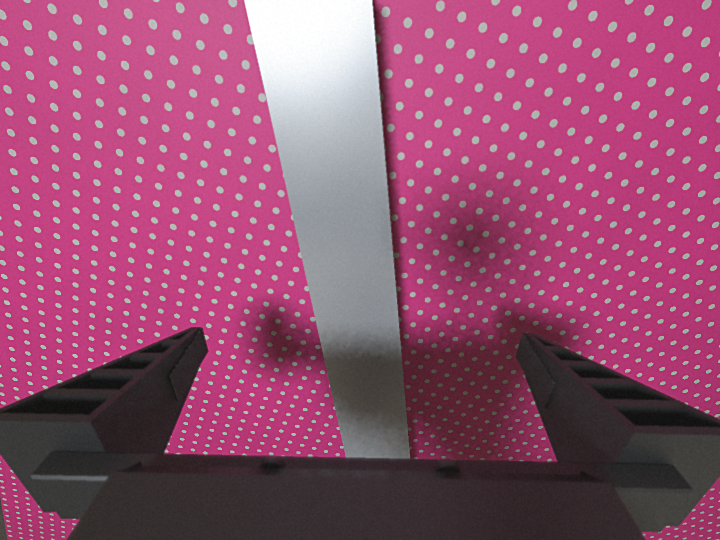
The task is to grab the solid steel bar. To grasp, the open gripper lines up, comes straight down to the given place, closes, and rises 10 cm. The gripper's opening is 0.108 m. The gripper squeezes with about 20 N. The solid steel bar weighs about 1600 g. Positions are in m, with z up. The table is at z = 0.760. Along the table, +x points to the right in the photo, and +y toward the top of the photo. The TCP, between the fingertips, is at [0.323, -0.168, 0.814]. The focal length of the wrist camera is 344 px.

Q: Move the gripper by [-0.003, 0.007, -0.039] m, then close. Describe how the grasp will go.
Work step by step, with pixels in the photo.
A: Open fingertips: [233, 269] and [480, 273]
Their height above the table: 0.015 m
Way in: clear.
The fingers overlap it by 0.006 m from their tips.
Width at the pads: 0.038 m
Once gripped, the pads press on it about 5° from head-on.
Weight: about 1600 g
Center of mass: [359, 321], 0.031 m horizontally from the middle of where it's gripped
That's more twist than the pads can resist.
Answer: It swings in the fingers, since they grip too far from its center of mass.

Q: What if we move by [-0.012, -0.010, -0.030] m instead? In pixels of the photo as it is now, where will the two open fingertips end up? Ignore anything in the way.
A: [211, 314] and [458, 318]

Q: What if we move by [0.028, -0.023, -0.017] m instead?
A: [299, 357] and [557, 362]

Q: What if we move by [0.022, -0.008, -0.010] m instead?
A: [276, 338] and [561, 343]

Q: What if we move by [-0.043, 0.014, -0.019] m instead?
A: [105, 276] and [390, 280]

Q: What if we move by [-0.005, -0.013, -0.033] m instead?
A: [232, 315] and [472, 319]

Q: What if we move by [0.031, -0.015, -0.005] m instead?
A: [301, 364] and [587, 369]

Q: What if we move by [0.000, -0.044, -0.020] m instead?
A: [244, 386] and [480, 390]
